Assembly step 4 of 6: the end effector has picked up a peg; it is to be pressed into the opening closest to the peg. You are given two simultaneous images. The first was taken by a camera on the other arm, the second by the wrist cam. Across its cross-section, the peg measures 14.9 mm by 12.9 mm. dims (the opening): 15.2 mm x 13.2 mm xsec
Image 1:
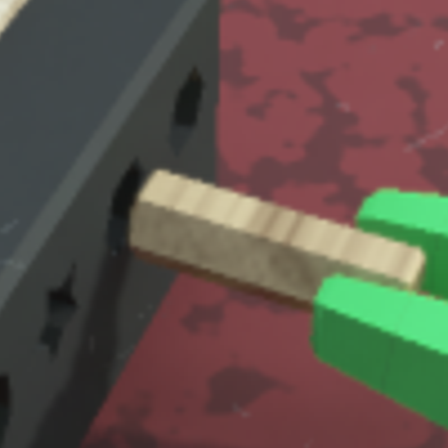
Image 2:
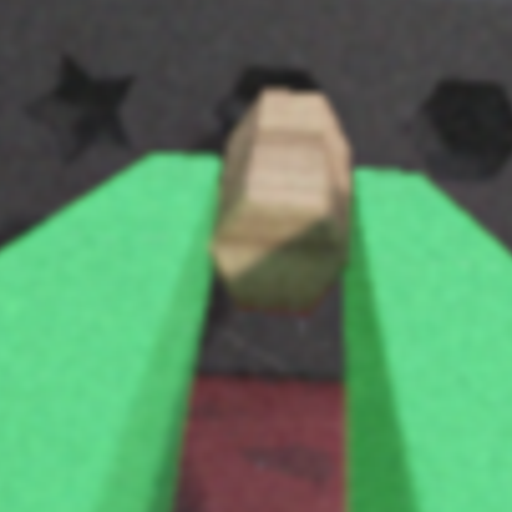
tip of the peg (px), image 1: (143, 213)
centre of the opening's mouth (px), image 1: (125, 207)
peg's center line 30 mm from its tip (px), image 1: (321, 268)
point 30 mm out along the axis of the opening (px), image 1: (306, 259)
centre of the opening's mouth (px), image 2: (274, 119)
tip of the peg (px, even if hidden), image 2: (289, 141)
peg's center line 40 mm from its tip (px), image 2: (280, 241)
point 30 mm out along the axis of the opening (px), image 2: (269, 180)
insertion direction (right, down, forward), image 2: [-0.08, -0.40, 0.91]
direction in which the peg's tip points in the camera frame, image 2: [-0.07, -0.42, 0.91]
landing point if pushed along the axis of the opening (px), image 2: (289, 137)
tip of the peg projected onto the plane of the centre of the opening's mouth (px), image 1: (131, 209)
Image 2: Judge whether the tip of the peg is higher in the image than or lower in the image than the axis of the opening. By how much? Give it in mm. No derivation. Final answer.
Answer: lower, 2 mm
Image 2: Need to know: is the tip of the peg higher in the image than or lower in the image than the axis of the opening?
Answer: lower
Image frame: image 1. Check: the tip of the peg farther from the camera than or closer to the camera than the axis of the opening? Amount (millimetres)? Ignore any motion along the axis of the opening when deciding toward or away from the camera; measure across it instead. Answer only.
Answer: farther, 3 mm
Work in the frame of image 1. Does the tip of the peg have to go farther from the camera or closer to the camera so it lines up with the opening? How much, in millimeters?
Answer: closer, 3 mm
